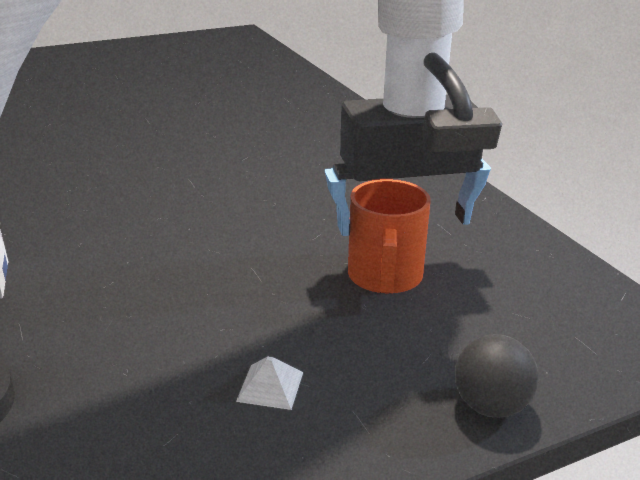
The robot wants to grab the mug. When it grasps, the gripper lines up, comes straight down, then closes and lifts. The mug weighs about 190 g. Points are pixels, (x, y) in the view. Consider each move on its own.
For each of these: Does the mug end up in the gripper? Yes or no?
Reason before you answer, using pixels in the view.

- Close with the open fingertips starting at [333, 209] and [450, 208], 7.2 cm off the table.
Way in: clear.
The fingers overlap it by 1.0 cm from their tips.
Width at the pads: 7.3 cm
Once gripped, the pads press on it head-on.
Weight: about 190 g
Center of mass: [387, 244], 0.4 cm horizontally from the middle of where it's gripped
The pads can hold that.
Answer: Yes

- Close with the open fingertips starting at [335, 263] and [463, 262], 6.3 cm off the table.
Way in: clear.
Between the pads: nothing. They close 0.8 cm to the side of it.
Answer: No

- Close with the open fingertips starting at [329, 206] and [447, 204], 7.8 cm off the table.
Way in: clear.
The fingers overlap it by 0.5 cm from their tips.
Width at the pads: 7.3 cm
Once gripped, the pads press on it head-on.
Weight: about 190 g
Center of mass: [387, 244], 0.3 cm horizontally from the middle of where it's gripped
The pads can hold that.
Answer: Yes

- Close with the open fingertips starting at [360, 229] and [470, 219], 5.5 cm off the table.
Way in: a finger hits the mug at [363, 208].
Answer: No

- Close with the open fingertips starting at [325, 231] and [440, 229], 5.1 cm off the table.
Way in: clear.
The fingers overlap it by 3.2 cm from their tips.
Width at the pads: 7.3 cm
Once gripped, the pads press on it head-on.
Weight: about 190 g
Center of mass: [387, 244], 0.1 cm horizontally from the middle of where it's gripped
The pads can hold that.
Answer: Yes
